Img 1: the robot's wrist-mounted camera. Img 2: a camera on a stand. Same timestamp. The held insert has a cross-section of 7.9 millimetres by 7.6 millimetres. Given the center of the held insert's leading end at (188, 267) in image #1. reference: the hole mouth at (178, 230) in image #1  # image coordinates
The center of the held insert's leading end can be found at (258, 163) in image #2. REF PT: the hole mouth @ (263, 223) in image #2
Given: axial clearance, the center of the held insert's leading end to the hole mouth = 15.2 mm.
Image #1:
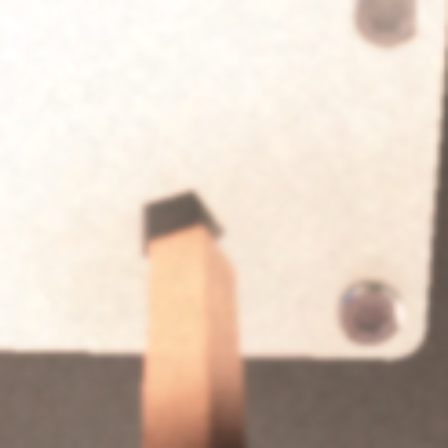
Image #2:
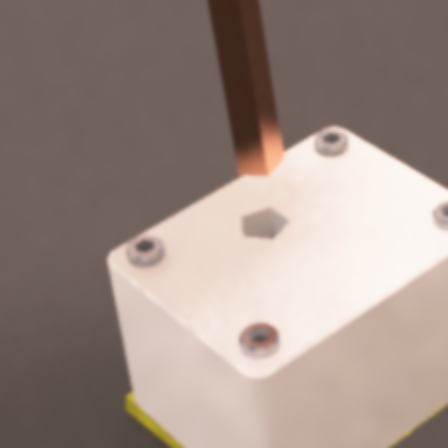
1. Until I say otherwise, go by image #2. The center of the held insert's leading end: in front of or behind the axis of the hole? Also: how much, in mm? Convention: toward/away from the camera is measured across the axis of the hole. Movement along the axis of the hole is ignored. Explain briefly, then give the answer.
Image #2: tip at (258, 163), hole at (263, 223)
Image #1: tip at (188, 267), hole at (178, 230)
Let g be the gap along the axis, d the offset away from image #2's camera, and s the offset to the right in image #2
s ≈ 0.4 mm
In image #2 it looks 9.7 mm out along the axis: 0.78 g + 0.63 d = 9.7
In image #1 it looks 3.1 mm out along the axis: 0.4 g + 0.81 d - 0.43 s = 3.1
Solving: g = 15.3 mm, d = -3.5 mm
=> 3.5 mm in front

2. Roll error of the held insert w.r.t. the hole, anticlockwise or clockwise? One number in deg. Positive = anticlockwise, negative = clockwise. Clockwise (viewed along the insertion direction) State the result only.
1

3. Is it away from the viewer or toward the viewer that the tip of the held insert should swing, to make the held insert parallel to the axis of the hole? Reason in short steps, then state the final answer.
If it were straight, the held insert would be seen about 54° from end-on
It's seen about 51° from end-on
Its back end leans 54 - 51 = 3° toward the viewer, so its tip points away from the viewer
=> toward
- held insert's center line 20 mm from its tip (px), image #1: (189, 369)
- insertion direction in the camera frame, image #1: [0.05, -0.53, 0.85]
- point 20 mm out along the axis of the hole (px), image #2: (251, 126)
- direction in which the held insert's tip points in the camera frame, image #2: [0.13, 0.83, 0.55]
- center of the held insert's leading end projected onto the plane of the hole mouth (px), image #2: (267, 236)
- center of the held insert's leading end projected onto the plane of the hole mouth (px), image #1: (196, 201)

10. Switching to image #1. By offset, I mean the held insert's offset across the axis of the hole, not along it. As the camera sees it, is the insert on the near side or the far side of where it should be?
the near side

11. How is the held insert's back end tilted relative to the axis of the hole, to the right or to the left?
right

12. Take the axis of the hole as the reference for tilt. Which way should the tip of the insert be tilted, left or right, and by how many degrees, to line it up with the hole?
Right, 3 degrees
